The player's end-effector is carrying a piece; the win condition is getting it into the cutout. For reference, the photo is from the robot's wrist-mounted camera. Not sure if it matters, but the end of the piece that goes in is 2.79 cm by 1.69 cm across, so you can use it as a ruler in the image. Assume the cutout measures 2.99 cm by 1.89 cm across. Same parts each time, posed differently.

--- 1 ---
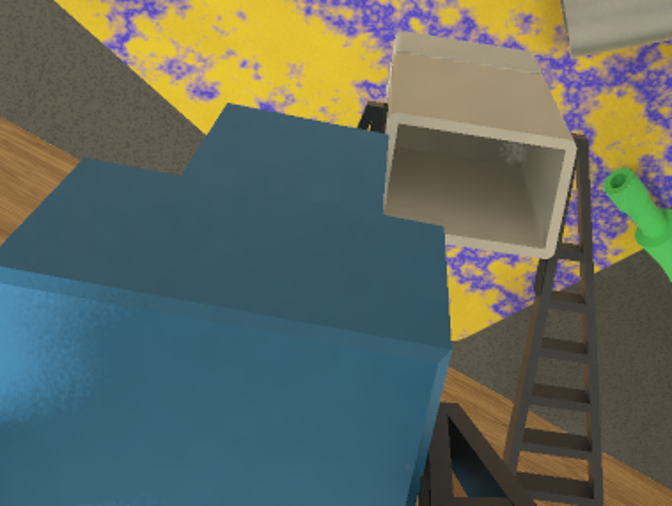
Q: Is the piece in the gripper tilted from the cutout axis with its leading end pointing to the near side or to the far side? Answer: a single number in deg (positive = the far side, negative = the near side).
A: 0
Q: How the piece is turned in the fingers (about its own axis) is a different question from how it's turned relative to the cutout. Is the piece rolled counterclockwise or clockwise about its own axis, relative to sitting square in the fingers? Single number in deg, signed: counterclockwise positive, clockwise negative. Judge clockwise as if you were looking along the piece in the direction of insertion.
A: -10
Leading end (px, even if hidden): (301, 163)
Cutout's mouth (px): (473, 187)

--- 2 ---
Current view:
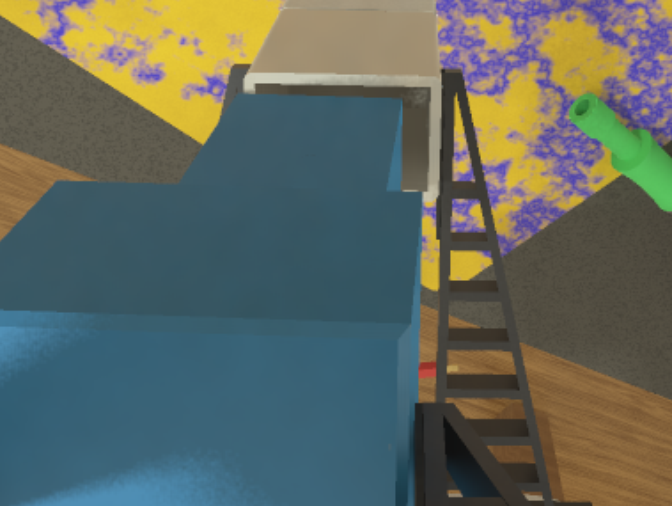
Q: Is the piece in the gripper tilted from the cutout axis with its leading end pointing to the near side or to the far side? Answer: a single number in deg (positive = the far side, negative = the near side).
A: -1
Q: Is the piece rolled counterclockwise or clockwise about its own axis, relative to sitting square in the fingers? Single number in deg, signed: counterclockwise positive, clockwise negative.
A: 0
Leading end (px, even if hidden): (321, 141)
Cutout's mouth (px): (343, 138)

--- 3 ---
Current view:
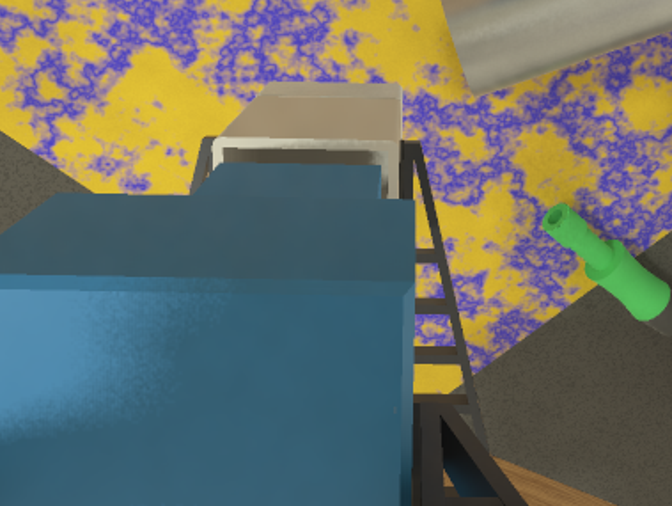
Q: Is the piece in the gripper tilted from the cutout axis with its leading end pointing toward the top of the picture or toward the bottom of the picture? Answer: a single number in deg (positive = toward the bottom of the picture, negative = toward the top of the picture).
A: 0
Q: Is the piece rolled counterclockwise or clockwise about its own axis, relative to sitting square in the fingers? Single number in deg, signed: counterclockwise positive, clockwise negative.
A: 0
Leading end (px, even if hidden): (301, 209)
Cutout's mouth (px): (305, 200)

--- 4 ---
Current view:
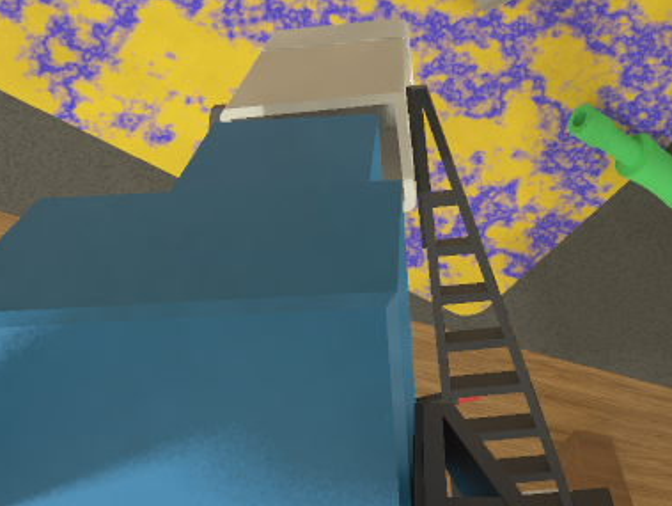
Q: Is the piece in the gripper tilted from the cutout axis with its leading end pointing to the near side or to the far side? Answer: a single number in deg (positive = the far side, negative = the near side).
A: 0
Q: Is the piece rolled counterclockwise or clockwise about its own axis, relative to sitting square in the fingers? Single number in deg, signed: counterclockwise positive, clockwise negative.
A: 4
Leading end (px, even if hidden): (301, 163)
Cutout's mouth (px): (319, 160)

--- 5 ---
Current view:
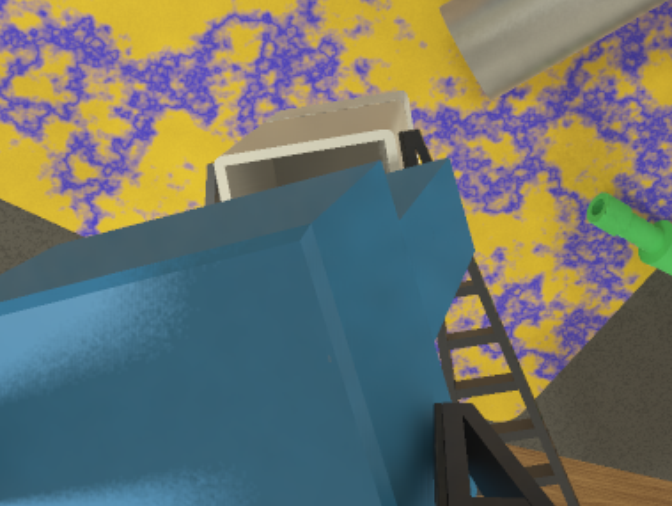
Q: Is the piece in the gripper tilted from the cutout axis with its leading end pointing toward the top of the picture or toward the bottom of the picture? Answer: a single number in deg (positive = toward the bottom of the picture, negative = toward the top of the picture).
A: -1
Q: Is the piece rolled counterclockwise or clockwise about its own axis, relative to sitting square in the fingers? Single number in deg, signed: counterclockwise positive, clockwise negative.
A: 17
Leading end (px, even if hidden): (387, 221)
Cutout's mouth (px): (313, 202)
